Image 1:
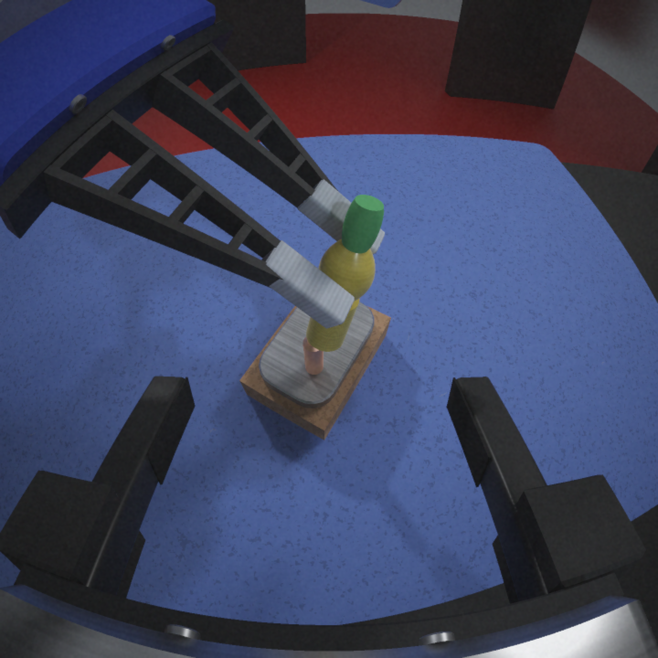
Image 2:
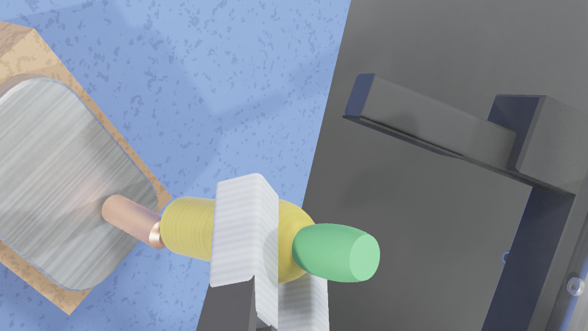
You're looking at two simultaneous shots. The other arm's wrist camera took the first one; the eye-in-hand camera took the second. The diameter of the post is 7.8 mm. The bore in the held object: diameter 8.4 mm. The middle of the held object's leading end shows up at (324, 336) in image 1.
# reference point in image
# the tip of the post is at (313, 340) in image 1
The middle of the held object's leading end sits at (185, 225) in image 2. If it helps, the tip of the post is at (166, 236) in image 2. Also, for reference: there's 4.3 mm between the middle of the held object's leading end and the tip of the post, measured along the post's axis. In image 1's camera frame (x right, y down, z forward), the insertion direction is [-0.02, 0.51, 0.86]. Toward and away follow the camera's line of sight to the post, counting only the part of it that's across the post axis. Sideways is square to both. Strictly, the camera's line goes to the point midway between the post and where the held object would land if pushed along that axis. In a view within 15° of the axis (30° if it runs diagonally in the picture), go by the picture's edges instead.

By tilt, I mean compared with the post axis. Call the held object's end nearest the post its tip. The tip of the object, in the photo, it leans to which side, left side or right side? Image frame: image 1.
left
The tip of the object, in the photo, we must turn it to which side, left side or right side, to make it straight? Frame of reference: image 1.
right
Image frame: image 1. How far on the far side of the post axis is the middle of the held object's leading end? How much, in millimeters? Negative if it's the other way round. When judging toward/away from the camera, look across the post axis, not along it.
-0.7
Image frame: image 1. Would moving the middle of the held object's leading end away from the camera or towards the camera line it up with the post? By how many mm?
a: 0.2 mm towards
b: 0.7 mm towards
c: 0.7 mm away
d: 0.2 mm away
c
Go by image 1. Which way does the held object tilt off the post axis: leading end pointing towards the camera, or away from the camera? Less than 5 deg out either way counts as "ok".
Towards
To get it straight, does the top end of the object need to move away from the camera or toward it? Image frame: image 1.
Toward
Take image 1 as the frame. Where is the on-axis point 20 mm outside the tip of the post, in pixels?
(311, 311)
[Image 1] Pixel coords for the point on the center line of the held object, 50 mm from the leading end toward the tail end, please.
(362, 223)
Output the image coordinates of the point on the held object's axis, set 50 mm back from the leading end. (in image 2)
(335, 252)
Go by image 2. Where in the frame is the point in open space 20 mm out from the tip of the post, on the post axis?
(220, 265)
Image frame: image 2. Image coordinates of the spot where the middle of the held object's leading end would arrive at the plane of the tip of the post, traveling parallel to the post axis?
(174, 219)
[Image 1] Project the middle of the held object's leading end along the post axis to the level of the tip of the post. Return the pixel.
(324, 342)
